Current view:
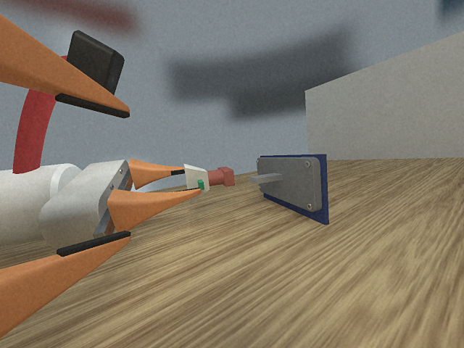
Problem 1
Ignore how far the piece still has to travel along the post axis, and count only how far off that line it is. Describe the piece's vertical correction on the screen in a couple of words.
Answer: Move it down
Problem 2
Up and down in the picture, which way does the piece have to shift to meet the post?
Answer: Down
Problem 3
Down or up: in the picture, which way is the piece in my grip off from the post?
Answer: up
